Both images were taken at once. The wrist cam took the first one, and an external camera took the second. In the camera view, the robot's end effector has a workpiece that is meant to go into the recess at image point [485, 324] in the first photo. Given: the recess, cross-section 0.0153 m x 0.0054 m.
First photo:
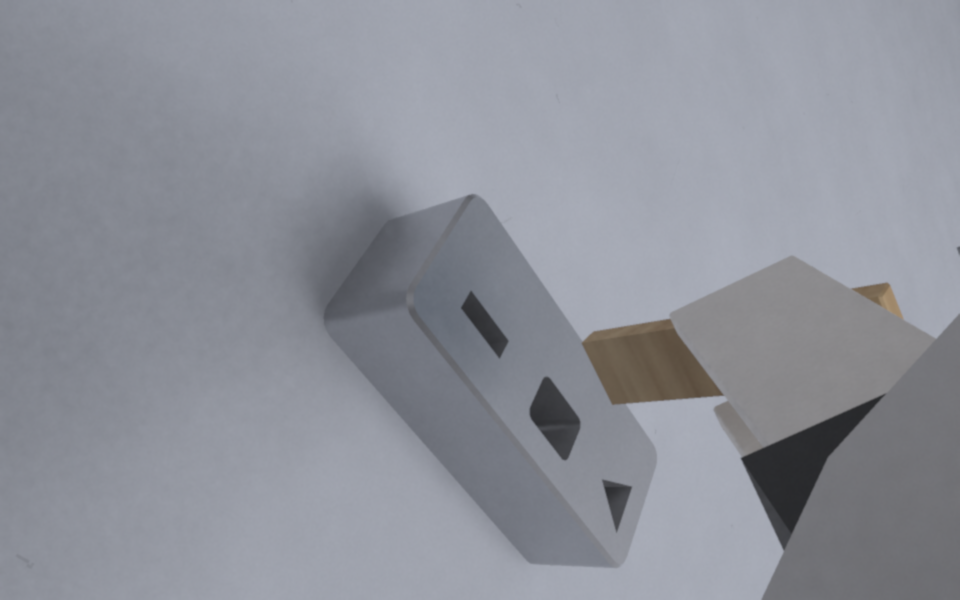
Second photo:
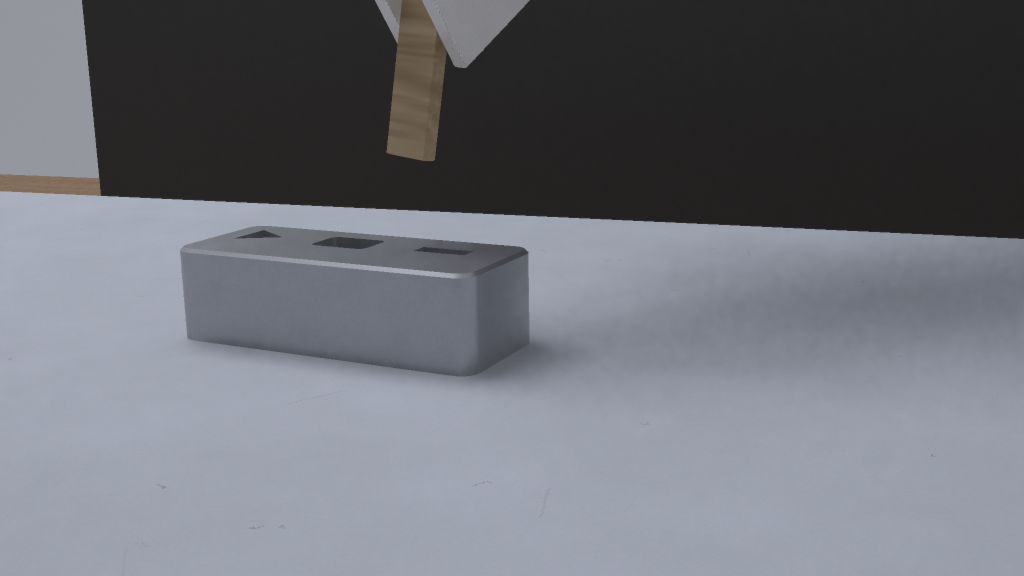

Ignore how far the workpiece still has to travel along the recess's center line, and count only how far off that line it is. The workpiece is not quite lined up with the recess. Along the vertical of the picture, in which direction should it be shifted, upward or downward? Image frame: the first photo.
Upward
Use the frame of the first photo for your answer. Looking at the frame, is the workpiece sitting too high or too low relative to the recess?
Too low
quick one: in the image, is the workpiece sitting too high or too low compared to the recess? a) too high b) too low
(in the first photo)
b
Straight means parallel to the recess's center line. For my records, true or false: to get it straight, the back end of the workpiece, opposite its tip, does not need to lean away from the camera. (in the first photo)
False
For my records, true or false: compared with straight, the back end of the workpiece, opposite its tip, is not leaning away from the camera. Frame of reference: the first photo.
True
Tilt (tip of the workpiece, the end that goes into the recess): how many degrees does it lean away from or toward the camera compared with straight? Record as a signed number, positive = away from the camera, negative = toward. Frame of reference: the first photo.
8°
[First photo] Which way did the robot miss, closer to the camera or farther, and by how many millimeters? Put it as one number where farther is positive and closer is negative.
+4.3 mm
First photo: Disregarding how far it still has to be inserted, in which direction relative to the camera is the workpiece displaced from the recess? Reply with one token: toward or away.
away
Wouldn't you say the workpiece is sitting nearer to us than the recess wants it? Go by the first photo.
No
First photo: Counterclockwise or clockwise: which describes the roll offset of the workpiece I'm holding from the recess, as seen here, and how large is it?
Clockwise, 16°.
